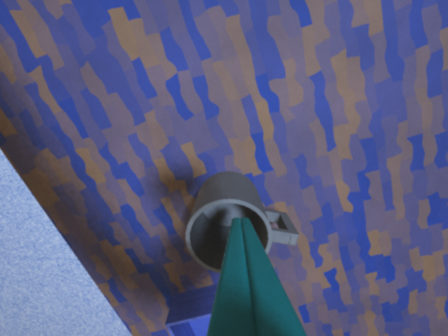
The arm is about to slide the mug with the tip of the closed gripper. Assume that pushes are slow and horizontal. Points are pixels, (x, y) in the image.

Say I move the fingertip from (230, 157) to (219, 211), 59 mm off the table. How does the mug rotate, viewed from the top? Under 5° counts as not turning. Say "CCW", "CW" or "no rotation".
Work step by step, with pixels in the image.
In the image, it goes mostly down.
The center of mass is at (234, 214). Projected to the push's height, it's at (235, 228).
The push's line passes left of the center of mass.
Pushing down, left of the center of mass, turns it counterclockwise.
Answer: CCW
